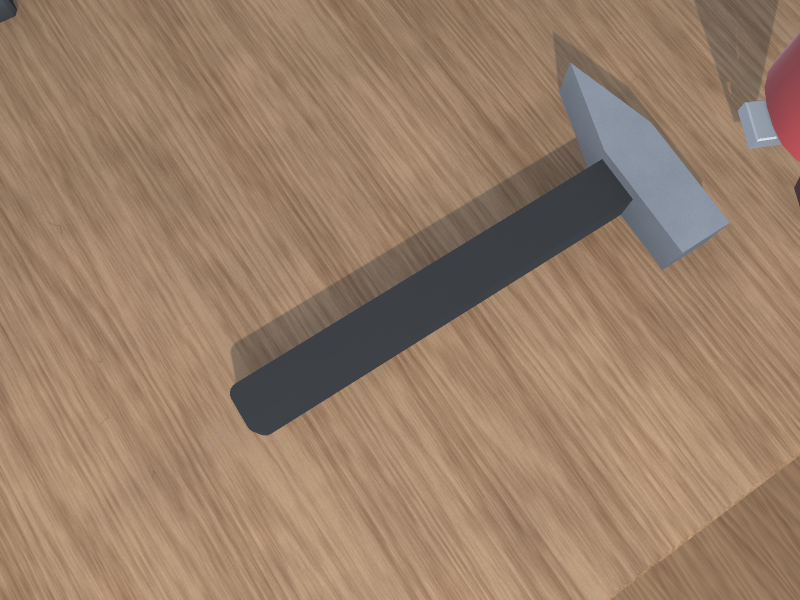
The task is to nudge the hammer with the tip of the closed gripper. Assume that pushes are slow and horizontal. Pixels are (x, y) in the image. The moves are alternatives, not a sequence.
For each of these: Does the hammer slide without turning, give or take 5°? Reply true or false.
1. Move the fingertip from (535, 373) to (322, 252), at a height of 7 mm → false
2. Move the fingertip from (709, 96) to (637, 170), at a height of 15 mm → true
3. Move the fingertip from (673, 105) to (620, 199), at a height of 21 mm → true
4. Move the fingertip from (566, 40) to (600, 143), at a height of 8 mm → false
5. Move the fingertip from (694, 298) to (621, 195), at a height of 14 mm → true
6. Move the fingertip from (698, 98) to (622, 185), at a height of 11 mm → true
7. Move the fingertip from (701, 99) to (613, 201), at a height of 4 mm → true
